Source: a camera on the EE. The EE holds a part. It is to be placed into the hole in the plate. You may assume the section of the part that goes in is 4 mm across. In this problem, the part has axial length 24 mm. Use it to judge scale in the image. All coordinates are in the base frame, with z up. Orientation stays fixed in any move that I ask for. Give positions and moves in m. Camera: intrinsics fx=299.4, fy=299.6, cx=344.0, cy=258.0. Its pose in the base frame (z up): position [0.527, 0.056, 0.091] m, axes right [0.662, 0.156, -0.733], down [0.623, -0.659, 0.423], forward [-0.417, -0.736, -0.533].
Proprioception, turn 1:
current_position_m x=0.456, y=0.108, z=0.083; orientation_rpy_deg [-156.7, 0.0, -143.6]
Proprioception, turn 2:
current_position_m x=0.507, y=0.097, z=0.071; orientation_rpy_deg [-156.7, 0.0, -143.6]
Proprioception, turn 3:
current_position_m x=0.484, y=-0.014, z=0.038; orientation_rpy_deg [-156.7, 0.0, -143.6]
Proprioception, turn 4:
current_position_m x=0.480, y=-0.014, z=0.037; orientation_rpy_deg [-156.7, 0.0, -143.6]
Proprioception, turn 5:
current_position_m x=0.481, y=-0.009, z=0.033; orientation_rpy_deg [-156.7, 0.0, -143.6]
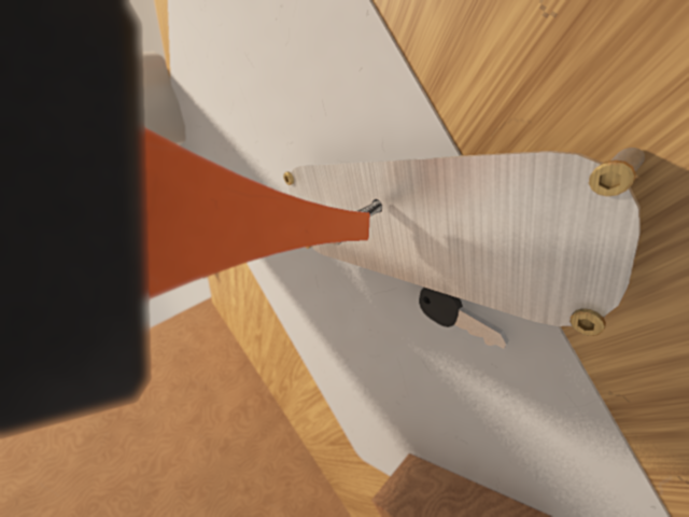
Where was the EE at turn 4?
x=0.480, y=-0.014, z=0.037
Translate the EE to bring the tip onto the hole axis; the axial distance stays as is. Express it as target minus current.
x=-0.003, y=-0.003, z=0.000
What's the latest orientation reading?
[-156.7, 0.0, -143.6]
